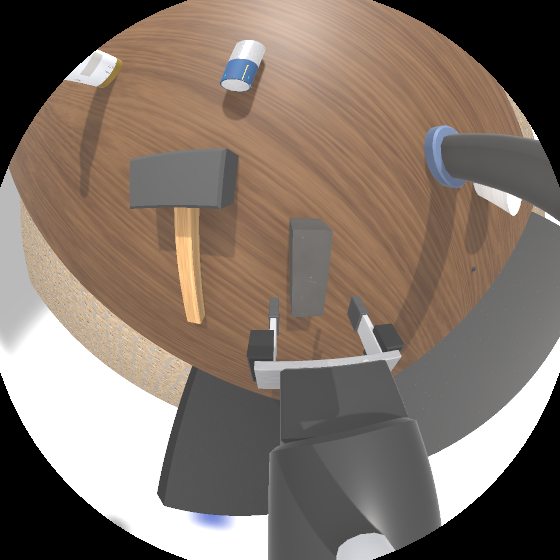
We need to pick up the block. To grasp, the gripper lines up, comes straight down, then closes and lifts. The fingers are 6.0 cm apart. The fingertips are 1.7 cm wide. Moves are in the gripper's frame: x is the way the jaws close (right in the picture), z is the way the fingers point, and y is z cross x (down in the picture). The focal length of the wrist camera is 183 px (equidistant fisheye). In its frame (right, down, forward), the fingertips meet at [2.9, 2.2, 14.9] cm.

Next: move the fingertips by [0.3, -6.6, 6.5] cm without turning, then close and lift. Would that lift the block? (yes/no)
no

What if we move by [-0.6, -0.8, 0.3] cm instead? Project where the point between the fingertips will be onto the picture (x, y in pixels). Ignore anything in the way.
[308, 297]

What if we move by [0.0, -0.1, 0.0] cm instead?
[315, 305]

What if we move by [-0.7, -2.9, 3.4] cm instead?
[305, 257]

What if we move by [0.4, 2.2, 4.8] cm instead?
[310, 295]
